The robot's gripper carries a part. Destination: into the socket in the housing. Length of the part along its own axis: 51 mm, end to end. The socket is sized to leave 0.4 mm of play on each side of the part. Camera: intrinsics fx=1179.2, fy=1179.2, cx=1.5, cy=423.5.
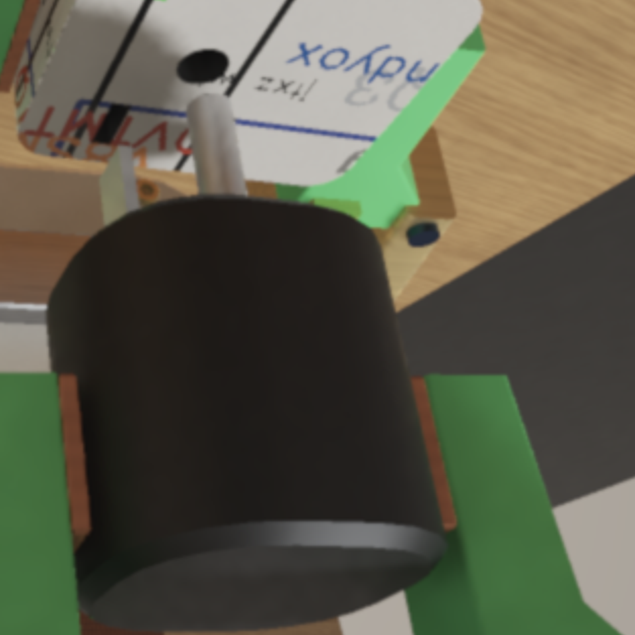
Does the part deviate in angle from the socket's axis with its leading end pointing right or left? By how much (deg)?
0.0 deg
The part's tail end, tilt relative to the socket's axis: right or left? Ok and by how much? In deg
0.0 deg
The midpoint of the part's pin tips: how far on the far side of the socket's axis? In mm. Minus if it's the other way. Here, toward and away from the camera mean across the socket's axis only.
0
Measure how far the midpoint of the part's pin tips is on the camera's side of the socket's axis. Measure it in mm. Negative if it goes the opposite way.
0
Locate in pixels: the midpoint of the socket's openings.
[180, 102]
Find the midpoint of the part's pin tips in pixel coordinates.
[185, 138]
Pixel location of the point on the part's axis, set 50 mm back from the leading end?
[253, 584]
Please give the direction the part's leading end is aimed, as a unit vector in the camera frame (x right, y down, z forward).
[-0.06, -0.92, 0.40]
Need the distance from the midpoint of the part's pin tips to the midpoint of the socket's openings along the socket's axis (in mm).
5 mm
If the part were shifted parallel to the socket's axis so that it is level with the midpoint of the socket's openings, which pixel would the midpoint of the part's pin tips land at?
[180, 102]
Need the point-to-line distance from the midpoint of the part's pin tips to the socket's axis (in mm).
0 mm
